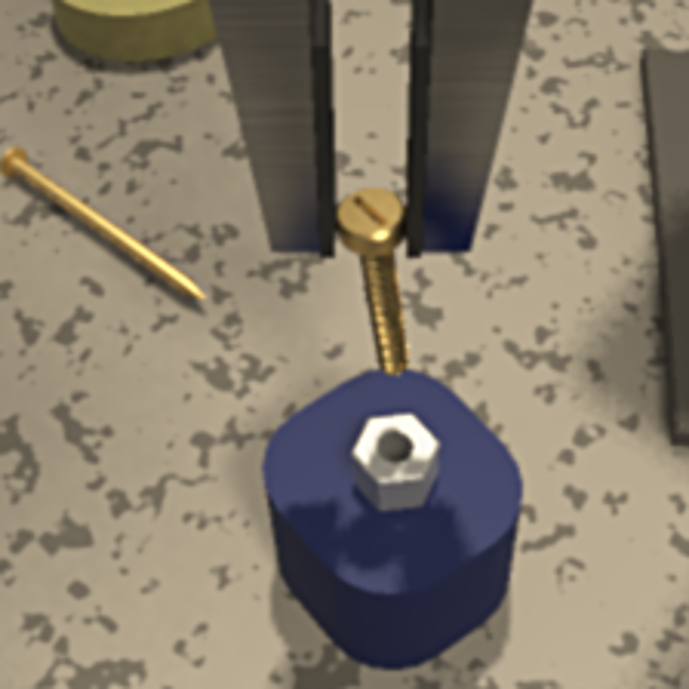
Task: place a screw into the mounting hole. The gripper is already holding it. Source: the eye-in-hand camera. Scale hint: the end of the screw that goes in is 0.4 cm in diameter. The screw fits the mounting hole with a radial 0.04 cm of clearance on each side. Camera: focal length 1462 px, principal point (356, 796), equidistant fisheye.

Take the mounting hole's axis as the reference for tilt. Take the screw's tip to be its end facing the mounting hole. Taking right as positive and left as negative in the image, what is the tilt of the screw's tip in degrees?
4.8°
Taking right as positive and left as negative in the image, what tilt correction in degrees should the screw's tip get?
-4.8°
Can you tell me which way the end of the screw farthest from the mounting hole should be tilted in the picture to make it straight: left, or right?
Right
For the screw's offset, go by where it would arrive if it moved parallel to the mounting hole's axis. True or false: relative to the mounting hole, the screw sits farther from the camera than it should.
True
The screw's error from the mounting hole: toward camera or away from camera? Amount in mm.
Away from camera, 5 mm.
